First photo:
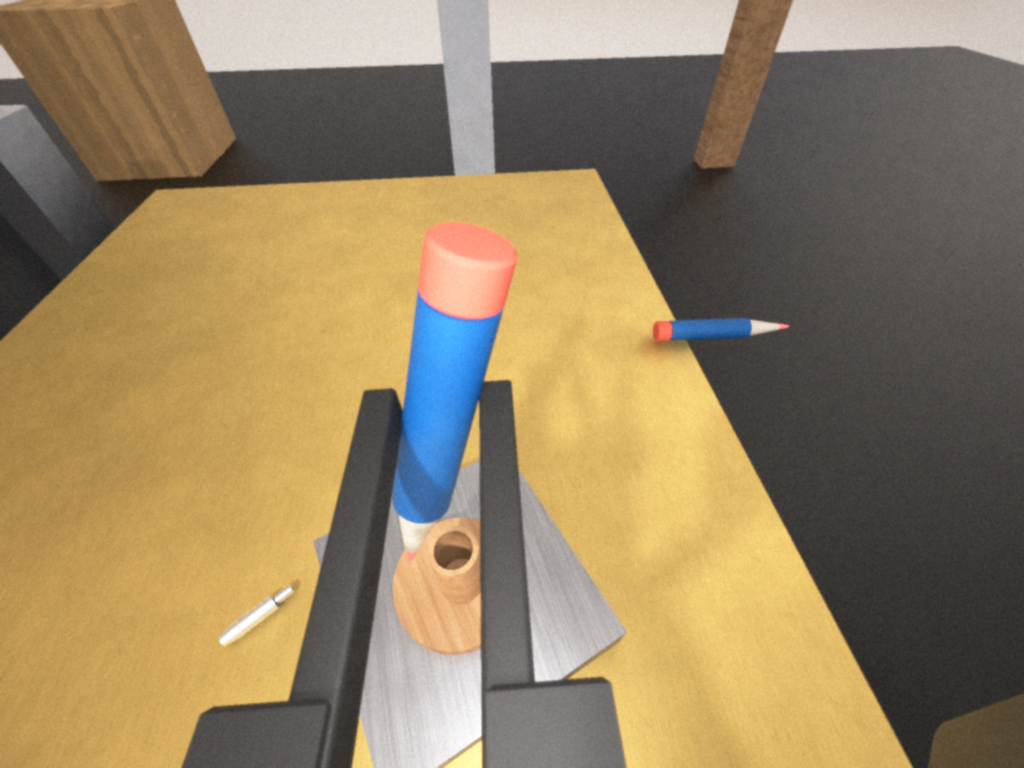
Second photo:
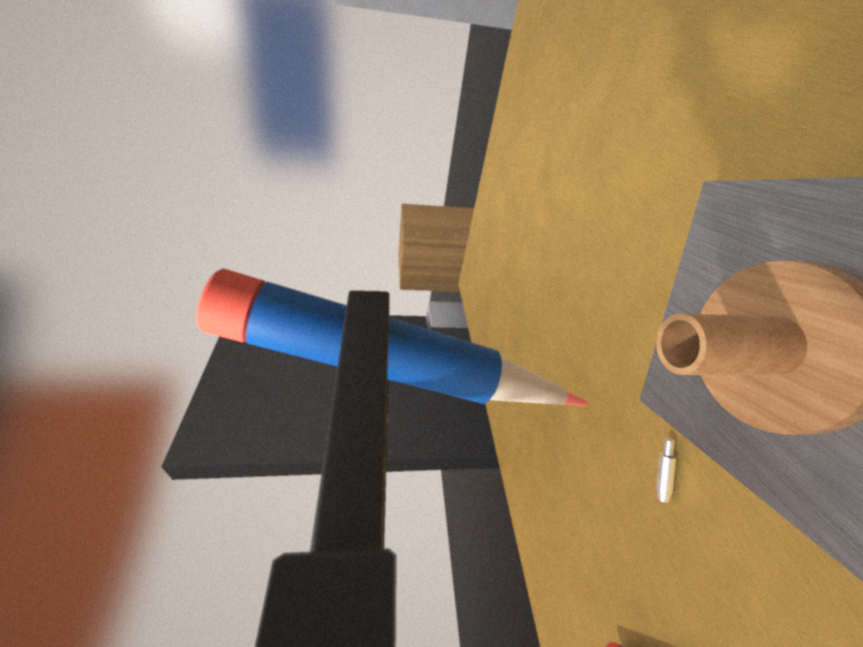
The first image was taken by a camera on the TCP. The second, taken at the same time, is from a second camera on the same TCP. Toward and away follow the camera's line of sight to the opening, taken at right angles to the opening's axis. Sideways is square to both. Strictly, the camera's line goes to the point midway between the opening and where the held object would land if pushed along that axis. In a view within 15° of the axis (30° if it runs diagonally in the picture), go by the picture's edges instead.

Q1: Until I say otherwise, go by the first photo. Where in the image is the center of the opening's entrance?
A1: (453, 549)
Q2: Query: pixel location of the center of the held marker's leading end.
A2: (409, 559)
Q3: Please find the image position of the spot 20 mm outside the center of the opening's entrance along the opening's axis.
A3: (448, 532)
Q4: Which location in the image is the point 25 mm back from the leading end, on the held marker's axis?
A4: (417, 522)
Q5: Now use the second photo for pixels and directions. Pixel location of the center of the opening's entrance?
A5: (679, 343)
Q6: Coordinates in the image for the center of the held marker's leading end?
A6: (586, 403)
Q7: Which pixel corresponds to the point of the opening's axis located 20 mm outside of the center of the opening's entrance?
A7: (632, 343)
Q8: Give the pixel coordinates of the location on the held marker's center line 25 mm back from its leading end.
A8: (525, 386)
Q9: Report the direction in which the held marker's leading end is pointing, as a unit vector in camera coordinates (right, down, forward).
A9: [0.93, 0.28, 0.25]
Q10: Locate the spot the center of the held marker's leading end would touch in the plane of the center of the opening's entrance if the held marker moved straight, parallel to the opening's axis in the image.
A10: (690, 402)
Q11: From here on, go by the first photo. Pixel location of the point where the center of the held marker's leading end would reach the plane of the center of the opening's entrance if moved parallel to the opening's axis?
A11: (427, 594)
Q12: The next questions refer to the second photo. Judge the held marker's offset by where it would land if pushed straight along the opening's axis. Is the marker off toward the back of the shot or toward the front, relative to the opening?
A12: Toward the front
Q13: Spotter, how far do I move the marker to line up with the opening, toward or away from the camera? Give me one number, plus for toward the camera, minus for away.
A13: -3 mm
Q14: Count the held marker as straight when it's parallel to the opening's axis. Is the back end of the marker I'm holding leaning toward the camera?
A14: Yes.
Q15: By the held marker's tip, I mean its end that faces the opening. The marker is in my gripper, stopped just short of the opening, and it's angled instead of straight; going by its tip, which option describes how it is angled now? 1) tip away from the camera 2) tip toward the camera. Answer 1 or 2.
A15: 1
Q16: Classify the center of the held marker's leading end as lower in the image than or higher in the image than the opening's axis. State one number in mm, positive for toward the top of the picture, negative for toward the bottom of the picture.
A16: -22
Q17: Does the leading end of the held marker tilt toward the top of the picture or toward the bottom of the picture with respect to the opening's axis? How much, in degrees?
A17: 14° down
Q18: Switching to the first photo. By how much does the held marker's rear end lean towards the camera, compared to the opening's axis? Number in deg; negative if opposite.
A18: 0
